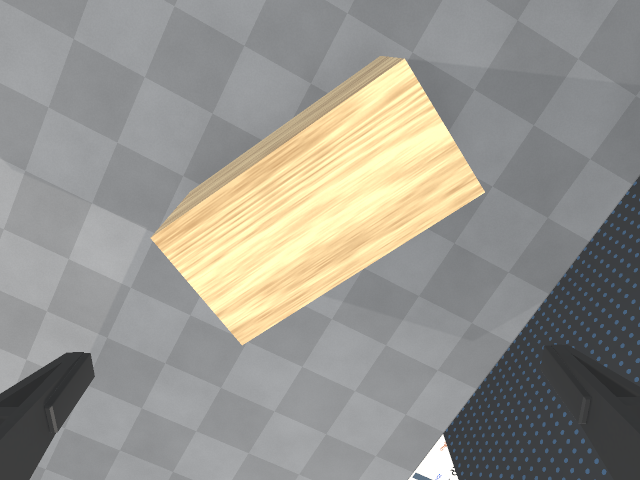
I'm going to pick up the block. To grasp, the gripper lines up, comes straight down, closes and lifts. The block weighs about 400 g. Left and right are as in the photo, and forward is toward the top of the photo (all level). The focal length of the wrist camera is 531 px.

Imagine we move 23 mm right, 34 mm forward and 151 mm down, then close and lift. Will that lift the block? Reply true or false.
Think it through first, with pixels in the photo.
Open fingertips: (267, 107) and (465, 104)
Their height above the table: 55 mm
Way in: clear.
The fingers overlap it by 24 mm from their tips.
They meet a corner or a slope.
That's too steep for friction to hold.
Answer: false
